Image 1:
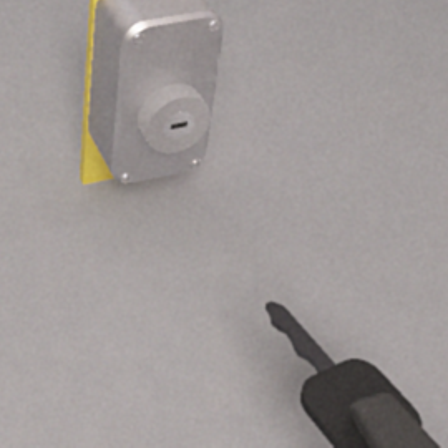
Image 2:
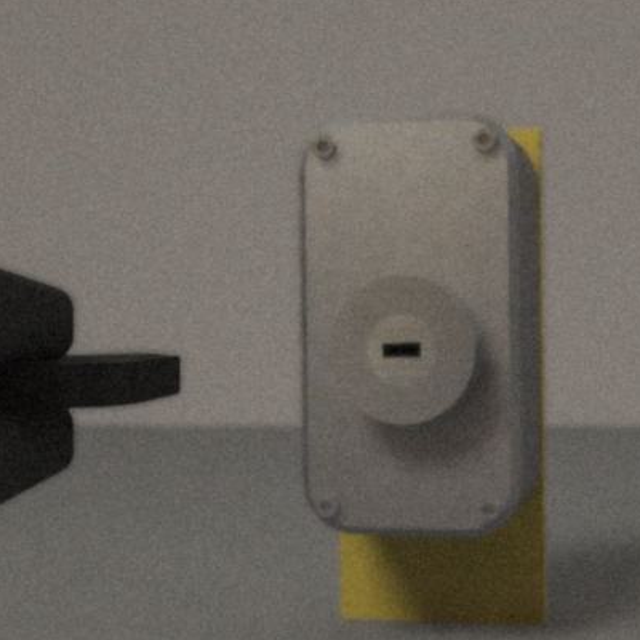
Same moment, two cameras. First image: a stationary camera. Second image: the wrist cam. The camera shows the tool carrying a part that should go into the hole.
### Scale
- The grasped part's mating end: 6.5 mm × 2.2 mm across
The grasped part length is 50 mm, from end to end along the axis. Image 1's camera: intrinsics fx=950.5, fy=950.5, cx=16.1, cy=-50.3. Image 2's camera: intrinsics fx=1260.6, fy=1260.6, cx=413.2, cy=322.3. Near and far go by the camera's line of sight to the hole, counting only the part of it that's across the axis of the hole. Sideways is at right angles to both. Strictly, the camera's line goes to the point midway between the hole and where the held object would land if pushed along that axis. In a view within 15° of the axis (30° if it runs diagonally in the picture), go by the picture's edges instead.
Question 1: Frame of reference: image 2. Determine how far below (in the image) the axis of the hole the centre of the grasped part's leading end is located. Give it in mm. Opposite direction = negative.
-0.3
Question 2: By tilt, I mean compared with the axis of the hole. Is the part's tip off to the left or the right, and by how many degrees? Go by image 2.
The left, 9°
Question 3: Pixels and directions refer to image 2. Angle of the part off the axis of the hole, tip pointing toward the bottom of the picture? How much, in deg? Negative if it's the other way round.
0
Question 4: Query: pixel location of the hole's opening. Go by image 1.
(178, 125)
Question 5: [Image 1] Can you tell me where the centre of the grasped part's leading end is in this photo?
(268, 304)
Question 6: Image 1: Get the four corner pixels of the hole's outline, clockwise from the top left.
(170, 124), (187, 121), (186, 126), (170, 129)
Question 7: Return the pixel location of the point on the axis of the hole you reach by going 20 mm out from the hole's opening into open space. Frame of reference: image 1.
(203, 160)
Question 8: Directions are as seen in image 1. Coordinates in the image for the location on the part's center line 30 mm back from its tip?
(339, 386)
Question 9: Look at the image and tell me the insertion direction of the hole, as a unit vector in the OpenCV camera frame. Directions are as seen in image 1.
[-0.29, -0.47, 0.84]
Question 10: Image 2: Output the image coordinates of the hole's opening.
(401, 350)
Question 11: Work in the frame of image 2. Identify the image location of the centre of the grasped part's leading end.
(139, 362)
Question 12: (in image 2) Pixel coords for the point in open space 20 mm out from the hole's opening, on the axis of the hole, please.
(372, 352)
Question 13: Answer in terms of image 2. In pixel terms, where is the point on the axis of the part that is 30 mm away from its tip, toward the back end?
(40, 374)
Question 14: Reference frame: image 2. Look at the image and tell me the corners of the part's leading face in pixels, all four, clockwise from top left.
(130, 352), (147, 352), (147, 372), (130, 372)
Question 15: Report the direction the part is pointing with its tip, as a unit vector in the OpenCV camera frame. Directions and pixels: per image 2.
[0.07, 0.00, 1.00]
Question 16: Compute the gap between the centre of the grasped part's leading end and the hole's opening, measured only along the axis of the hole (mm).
82.4 mm
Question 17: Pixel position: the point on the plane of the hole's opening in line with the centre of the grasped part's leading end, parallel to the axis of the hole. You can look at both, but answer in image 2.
(344, 347)
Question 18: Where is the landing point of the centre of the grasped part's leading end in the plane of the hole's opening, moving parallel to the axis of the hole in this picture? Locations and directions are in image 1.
(153, 129)
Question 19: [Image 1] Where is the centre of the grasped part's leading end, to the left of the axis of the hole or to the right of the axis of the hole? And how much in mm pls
Left, 8.6 mm
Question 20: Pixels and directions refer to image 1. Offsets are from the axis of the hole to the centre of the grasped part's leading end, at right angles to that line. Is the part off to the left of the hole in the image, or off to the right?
It's off to the left.
